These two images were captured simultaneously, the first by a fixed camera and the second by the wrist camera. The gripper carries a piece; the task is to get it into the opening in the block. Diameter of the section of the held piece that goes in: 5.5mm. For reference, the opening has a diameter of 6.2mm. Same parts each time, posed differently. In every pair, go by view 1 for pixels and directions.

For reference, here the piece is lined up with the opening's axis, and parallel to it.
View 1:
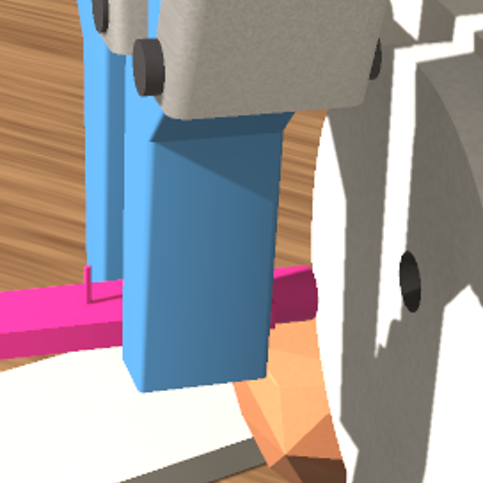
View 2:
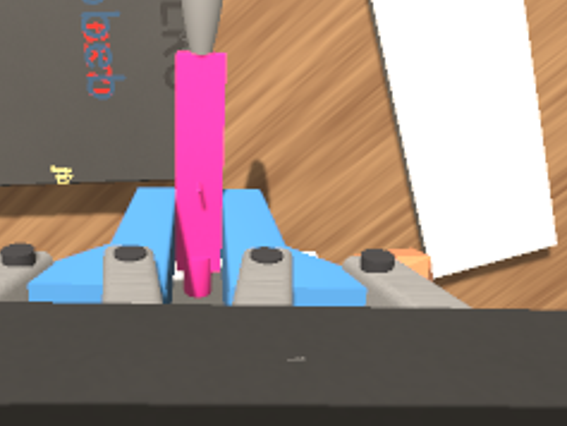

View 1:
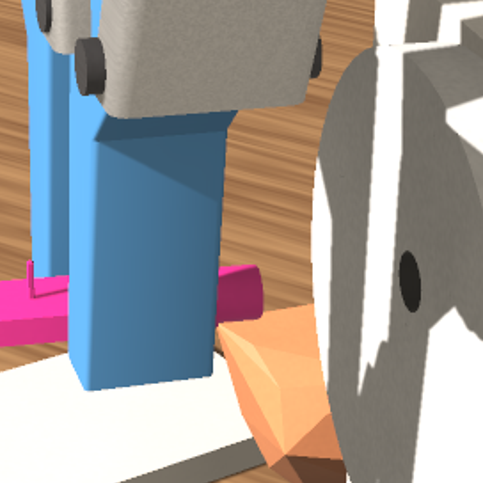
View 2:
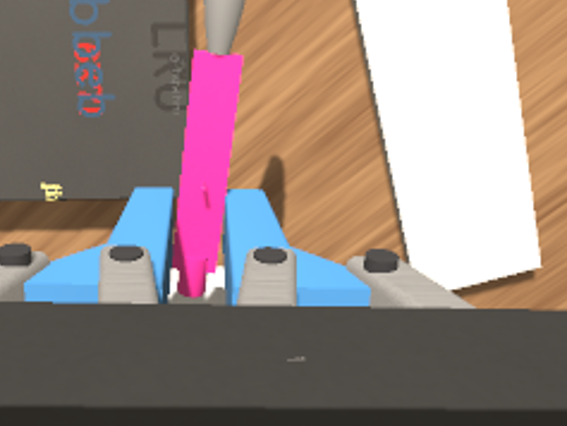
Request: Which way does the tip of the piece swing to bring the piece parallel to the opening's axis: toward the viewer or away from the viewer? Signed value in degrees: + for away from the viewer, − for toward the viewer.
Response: 4
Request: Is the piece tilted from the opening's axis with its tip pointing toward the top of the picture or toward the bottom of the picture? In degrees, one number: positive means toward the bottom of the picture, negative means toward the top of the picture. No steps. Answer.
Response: 1
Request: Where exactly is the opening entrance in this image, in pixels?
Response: (409, 281)
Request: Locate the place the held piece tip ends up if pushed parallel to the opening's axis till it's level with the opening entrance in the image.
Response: (404, 276)

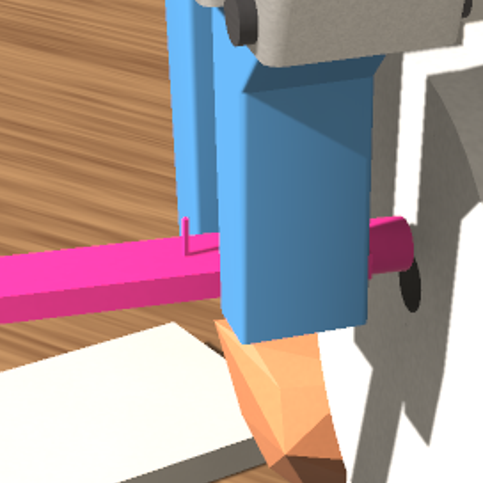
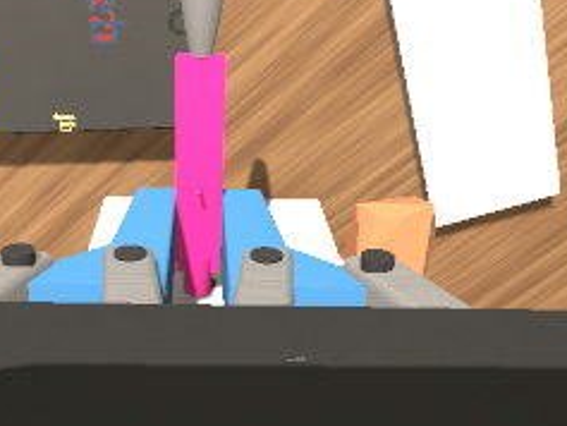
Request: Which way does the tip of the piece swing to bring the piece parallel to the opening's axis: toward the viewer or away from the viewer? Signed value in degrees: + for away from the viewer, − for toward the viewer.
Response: 0
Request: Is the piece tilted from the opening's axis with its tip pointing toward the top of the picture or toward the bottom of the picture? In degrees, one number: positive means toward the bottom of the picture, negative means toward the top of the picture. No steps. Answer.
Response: -1
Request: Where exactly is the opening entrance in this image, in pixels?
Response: (409, 281)
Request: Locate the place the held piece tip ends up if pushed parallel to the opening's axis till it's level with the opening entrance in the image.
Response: (415, 241)

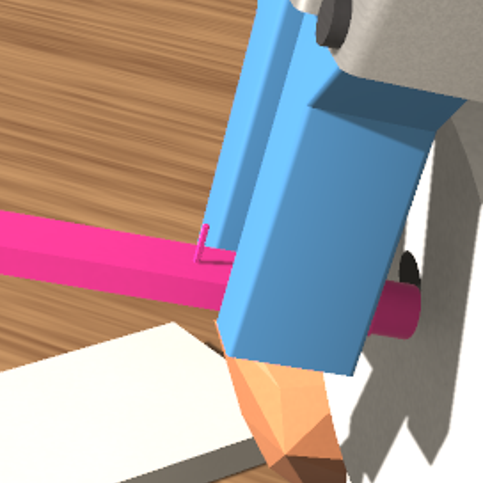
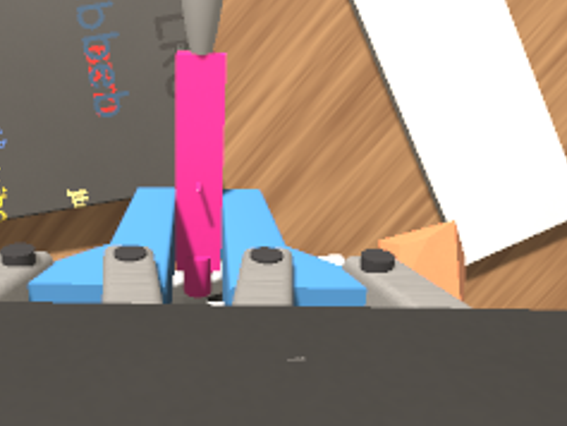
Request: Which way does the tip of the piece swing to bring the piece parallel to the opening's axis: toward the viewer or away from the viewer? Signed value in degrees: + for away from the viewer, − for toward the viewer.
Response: 0
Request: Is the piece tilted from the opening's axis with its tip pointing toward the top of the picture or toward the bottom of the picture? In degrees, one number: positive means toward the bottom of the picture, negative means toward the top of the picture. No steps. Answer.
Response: 15
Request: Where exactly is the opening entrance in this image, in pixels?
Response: (409, 281)
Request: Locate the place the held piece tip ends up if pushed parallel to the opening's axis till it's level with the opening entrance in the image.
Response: (425, 310)
